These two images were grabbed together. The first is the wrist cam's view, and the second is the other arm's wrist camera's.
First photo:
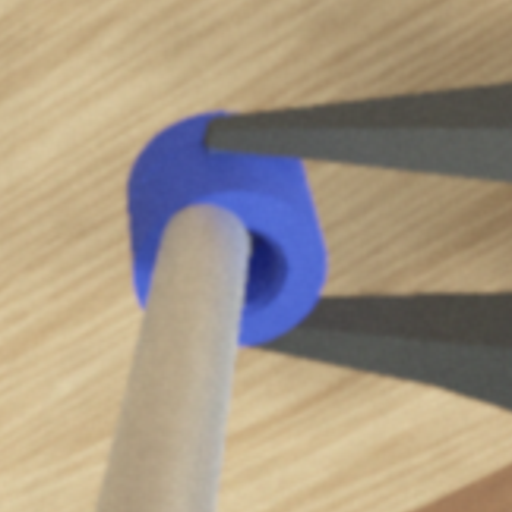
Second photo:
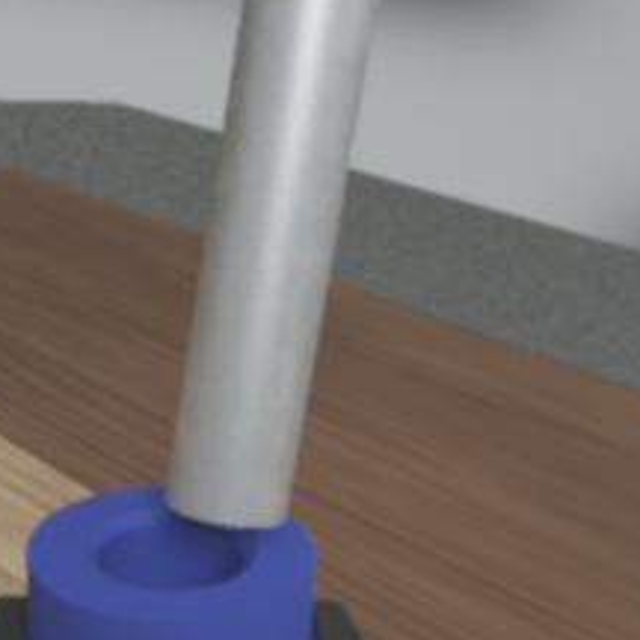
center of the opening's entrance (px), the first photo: (229, 273)
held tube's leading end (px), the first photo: (205, 243)
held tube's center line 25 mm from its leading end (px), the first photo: (191, 316)
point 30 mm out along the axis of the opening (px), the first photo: (250, 394)
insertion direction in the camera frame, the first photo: [0.00, -0.66, 0.75]
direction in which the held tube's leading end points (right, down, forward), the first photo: [0.18, -0.51, 0.84]
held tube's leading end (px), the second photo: (224, 509)
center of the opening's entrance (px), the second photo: (169, 547)
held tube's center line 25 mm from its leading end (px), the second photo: (262, 287)
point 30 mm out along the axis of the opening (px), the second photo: (173, 279)
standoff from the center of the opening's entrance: 1.8 mm
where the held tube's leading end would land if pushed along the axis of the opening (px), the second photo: (224, 523)
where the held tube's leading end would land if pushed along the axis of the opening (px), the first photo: (204, 237)

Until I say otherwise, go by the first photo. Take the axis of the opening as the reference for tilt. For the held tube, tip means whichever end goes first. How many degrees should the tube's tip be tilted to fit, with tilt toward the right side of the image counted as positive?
-7.8°

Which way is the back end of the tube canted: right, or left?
It's canted left.

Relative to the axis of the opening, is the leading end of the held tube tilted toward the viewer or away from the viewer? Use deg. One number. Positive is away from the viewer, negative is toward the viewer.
11.8

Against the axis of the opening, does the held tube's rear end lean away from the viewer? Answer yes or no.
no

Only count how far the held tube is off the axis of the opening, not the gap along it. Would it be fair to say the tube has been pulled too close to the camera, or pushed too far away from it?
pulled

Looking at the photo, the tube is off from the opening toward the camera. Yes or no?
Yes

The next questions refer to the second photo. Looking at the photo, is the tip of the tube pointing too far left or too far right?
It's pointing too far left.

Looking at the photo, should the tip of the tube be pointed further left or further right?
It should be pointed further right.
